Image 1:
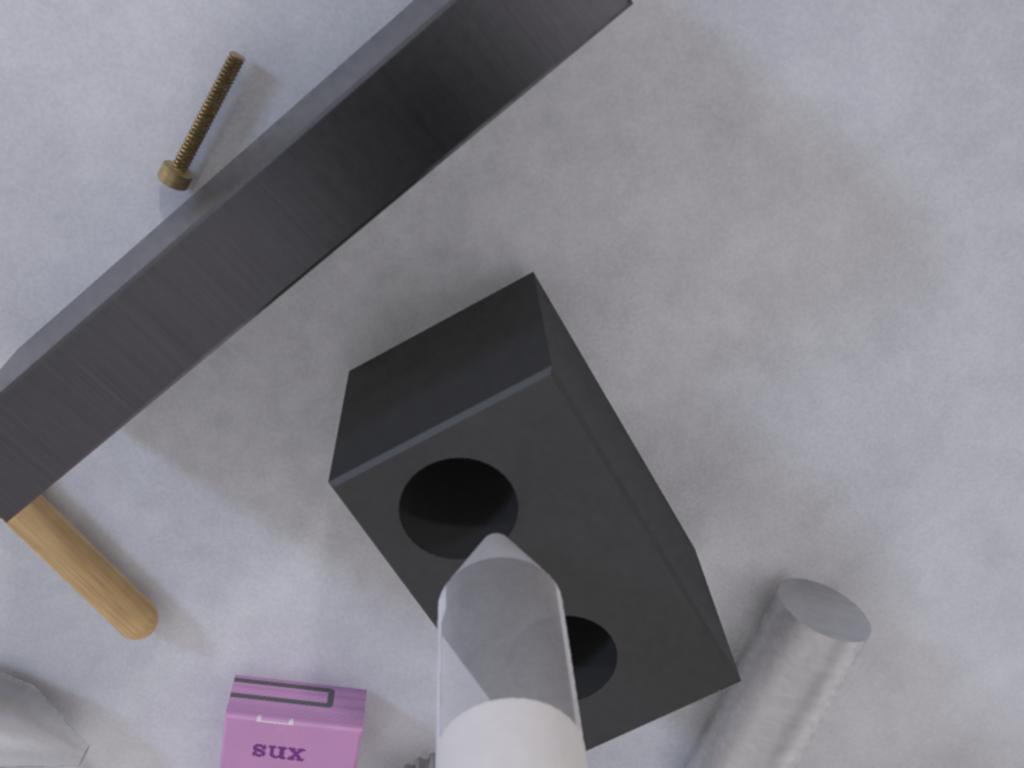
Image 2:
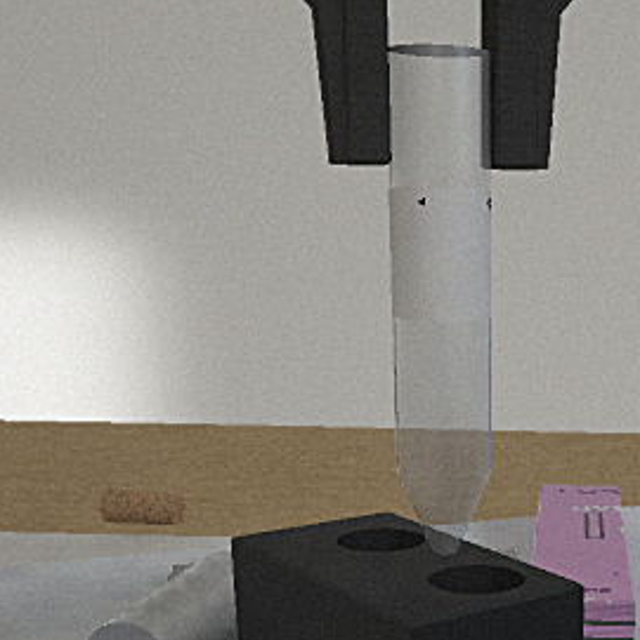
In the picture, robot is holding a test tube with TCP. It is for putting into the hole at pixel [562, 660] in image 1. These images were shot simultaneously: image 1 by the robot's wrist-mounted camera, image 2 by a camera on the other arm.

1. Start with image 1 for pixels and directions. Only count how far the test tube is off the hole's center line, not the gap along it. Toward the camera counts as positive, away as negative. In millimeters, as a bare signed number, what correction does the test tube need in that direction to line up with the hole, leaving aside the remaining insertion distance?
-29
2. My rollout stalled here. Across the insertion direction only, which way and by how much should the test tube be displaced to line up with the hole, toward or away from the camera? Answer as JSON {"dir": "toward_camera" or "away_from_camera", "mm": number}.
{"dir": "away_from_camera", "mm": 29}
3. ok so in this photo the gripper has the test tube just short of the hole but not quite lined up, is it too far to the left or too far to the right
too far to the left
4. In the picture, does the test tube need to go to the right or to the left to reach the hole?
It needs to go to the right.
